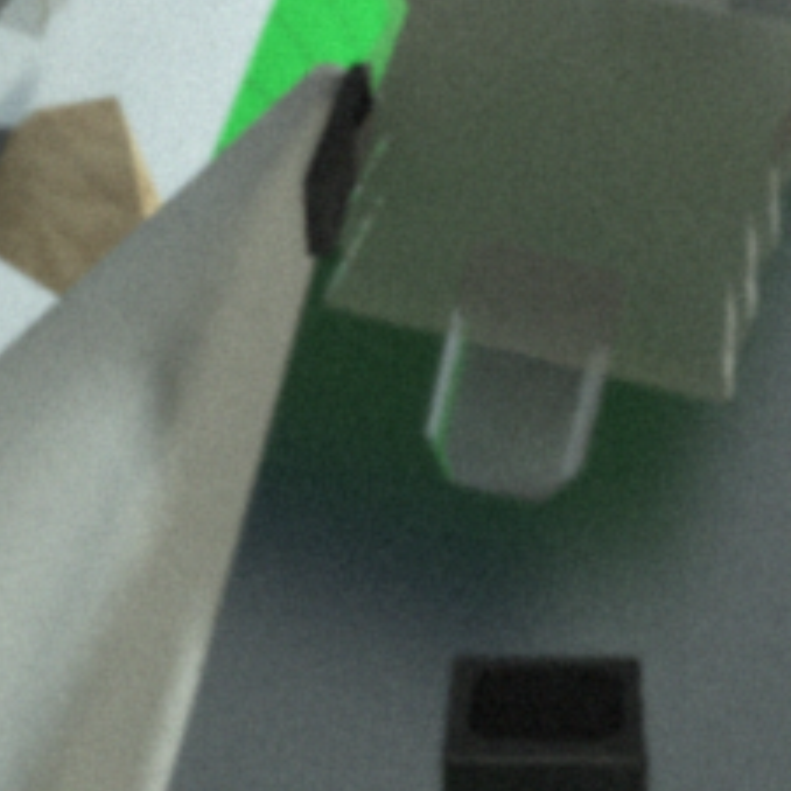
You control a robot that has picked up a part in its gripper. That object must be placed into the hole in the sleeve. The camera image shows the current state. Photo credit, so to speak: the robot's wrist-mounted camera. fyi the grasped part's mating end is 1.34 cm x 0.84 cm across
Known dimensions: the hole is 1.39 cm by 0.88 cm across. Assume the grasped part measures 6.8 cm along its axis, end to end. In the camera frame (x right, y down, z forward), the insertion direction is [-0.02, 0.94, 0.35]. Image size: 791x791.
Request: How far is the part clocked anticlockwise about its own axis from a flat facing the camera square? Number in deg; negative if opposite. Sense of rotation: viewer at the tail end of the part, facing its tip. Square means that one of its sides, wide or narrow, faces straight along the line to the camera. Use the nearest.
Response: -1
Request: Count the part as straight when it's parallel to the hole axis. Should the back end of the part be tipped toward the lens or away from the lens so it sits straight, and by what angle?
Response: Away from the lens, 4°
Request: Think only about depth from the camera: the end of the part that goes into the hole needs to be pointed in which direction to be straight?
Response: Toward the camera
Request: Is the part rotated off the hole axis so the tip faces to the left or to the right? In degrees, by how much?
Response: left, 11°
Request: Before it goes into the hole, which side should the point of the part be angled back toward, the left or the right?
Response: It should be angled back toward the right.
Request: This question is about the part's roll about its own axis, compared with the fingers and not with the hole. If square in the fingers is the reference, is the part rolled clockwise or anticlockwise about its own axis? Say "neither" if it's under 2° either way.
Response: clockwise
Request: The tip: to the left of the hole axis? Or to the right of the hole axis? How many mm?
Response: left, 4.2 mm
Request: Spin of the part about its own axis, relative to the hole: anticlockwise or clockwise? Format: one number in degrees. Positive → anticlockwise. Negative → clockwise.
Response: -6
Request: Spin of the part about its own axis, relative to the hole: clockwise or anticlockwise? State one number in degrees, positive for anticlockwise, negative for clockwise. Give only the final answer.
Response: -6
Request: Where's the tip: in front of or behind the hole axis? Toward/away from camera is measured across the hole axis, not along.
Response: behind
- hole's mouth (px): [546, 704]
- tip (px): [499, 471]
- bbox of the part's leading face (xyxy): [446, 443, 552, 500]
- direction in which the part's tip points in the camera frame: [-0.22, 0.89, 0.39]
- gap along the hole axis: 21.7 mm
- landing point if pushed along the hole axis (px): [501, 669]
